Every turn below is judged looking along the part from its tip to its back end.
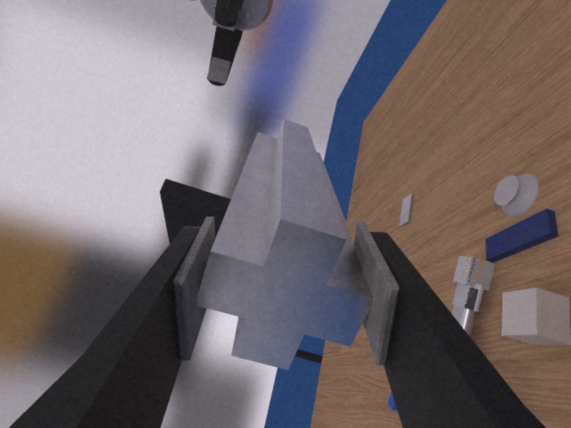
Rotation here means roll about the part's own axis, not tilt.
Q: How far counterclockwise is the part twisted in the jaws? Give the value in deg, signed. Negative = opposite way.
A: +16.6

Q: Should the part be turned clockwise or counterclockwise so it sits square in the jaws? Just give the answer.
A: clockwise
